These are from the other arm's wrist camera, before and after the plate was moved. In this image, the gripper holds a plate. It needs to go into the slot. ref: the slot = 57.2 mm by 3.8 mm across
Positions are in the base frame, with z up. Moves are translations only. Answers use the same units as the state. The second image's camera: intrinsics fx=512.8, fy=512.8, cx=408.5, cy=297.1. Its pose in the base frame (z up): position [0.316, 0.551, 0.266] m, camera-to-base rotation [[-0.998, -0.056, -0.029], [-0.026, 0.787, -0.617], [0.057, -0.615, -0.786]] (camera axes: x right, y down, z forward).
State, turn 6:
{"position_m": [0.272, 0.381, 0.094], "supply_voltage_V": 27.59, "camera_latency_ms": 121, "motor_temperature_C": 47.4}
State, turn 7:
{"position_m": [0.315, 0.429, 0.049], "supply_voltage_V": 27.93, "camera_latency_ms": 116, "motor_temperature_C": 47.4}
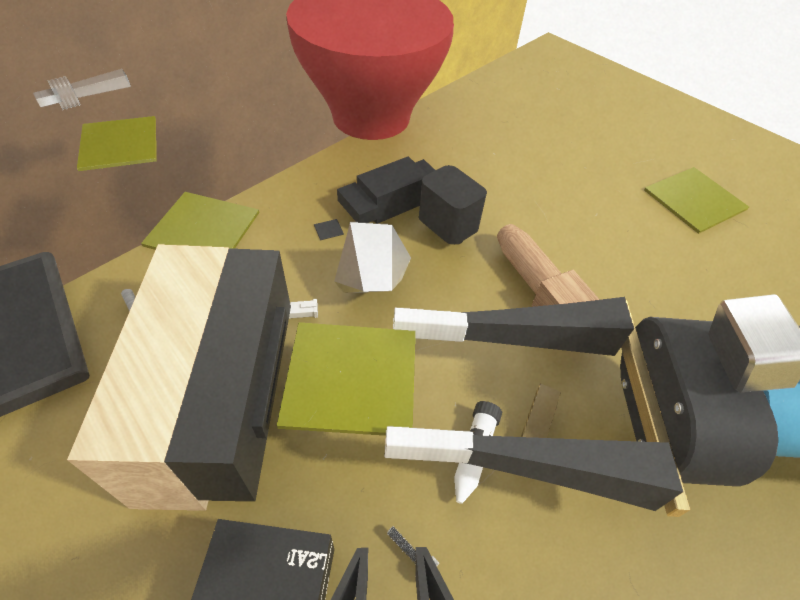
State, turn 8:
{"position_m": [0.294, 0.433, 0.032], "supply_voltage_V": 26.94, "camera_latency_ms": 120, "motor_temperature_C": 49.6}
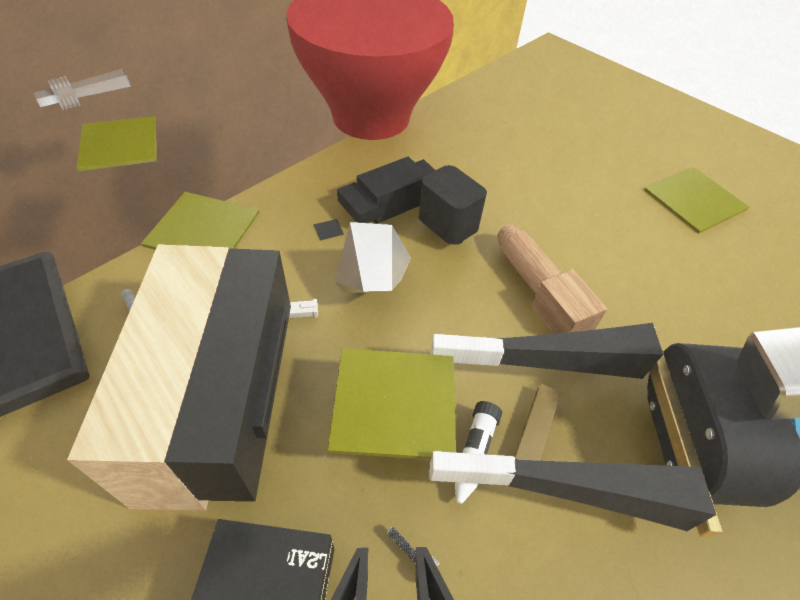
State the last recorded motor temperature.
49.6 C
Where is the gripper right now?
[0.294, 0.433, 0.032]
